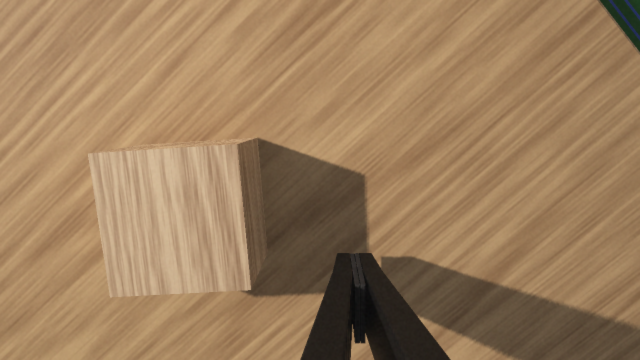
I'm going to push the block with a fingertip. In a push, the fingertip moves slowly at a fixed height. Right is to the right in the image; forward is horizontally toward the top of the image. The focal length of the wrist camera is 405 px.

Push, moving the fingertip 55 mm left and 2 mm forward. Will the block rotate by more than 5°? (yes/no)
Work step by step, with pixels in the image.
The push goes from (354, 277) to (219, 272).
In the image, it goes mostly left.
The center of mass is at (190, 210).
The push's line passes below the center of mass.
Pushing left, below the center of mass, turns it clockwise.
Answer: yes

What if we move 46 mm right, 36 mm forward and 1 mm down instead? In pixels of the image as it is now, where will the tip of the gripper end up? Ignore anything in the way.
(472, 190)

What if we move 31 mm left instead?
(278, 276)
